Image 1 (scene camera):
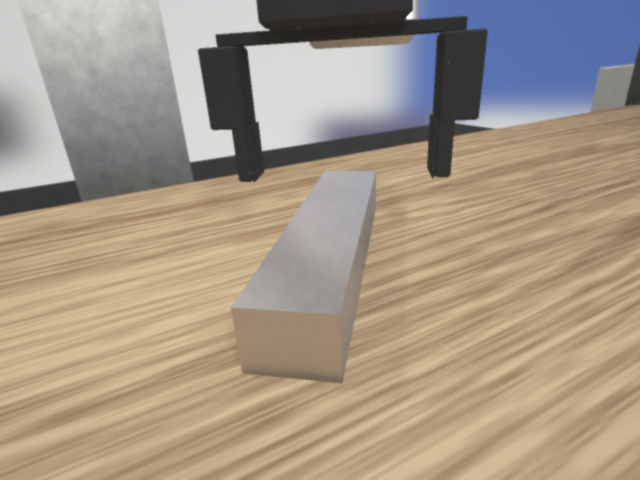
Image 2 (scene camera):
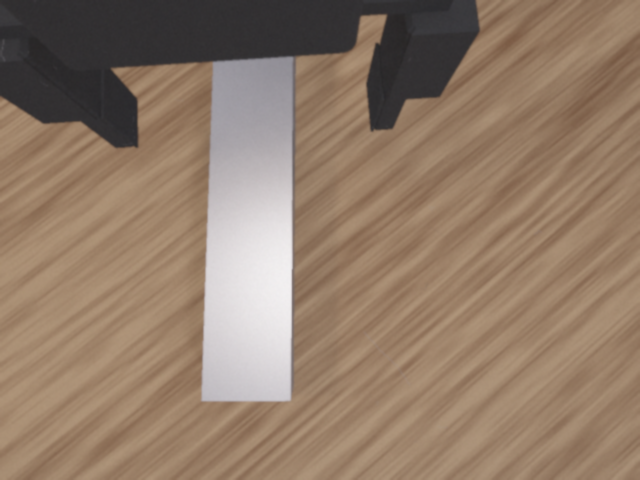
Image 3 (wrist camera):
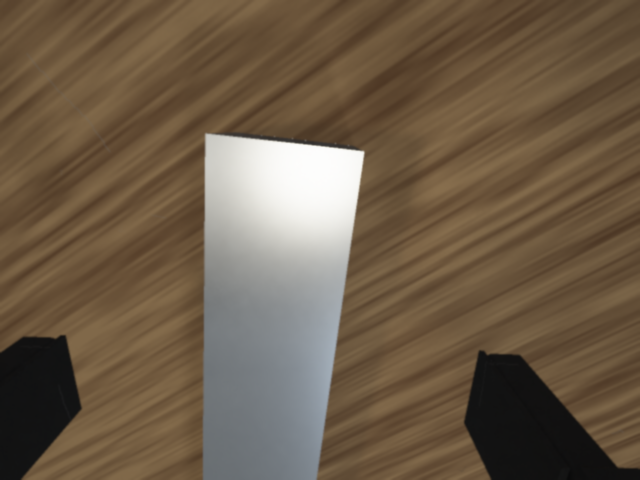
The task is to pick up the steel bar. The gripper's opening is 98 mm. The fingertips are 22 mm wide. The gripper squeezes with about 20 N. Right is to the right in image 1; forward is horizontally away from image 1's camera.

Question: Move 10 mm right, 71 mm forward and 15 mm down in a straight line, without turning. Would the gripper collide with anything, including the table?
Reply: No.
